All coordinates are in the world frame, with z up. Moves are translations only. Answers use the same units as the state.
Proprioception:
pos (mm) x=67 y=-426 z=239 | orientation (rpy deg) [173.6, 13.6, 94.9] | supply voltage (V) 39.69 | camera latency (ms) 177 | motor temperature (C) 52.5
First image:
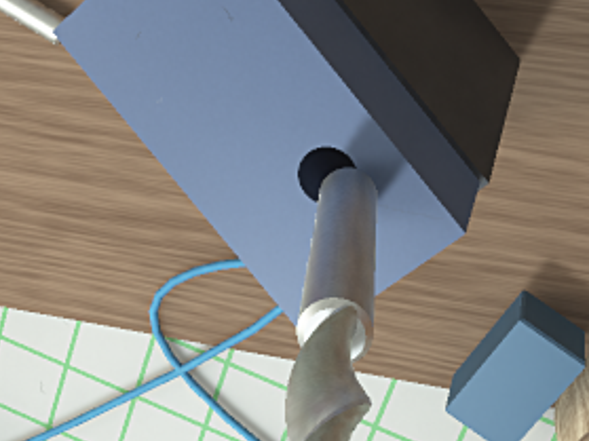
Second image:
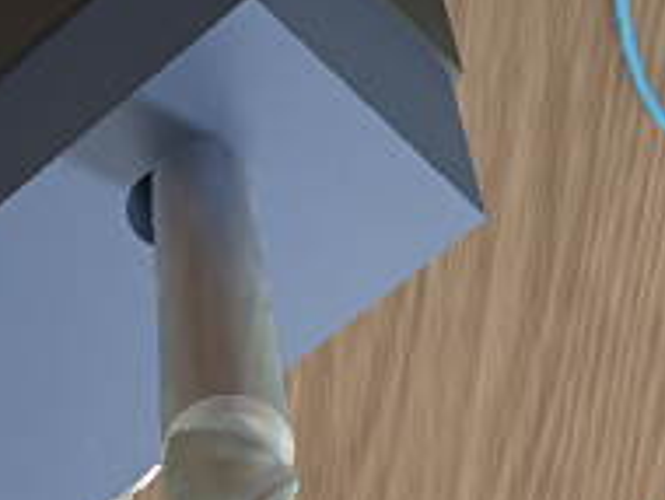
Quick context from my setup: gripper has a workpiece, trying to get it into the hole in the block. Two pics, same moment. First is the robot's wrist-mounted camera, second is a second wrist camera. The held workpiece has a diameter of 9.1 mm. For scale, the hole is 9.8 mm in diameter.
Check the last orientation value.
[173.6, 13.6, 94.9]
